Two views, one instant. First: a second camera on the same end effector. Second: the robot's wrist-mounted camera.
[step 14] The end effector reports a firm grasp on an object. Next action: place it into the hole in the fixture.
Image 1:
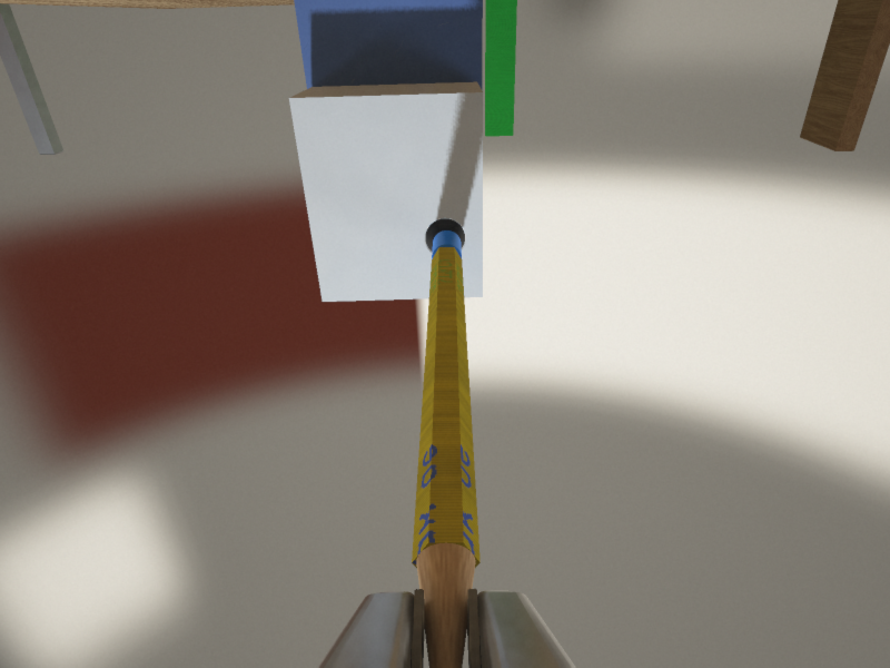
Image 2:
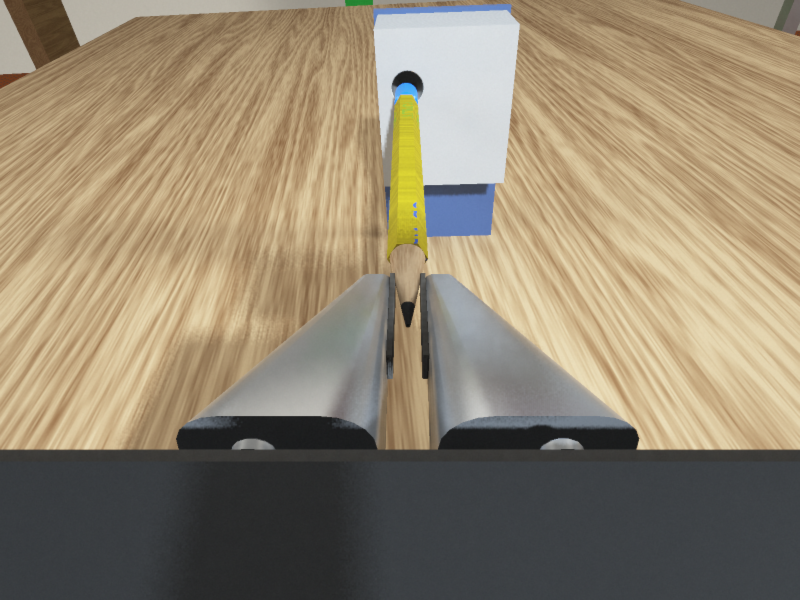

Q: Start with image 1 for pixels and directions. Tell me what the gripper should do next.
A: It's lined up and straight, so push it straight in.
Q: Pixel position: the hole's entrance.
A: x=445, y=238
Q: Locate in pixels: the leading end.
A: x=446, y=243
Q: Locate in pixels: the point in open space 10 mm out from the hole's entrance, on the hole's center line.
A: x=445, y=248
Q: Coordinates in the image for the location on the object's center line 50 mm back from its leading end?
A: x=446, y=311
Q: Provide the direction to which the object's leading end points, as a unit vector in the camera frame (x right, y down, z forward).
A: [-0.01, -0.50, 0.86]
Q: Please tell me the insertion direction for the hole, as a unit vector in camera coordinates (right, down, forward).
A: [-0.01, -0.50, 0.87]
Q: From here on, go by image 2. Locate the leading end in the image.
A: x=406, y=94
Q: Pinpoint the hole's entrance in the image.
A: x=407, y=88
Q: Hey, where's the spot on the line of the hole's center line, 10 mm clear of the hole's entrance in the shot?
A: x=407, y=95
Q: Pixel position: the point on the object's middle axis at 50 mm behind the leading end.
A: x=406, y=137
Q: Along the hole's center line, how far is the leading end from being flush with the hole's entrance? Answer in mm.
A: 6.3 mm
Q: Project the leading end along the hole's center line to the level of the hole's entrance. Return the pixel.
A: x=406, y=89
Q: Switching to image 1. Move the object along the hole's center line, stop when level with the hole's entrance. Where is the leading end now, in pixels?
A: x=446, y=236
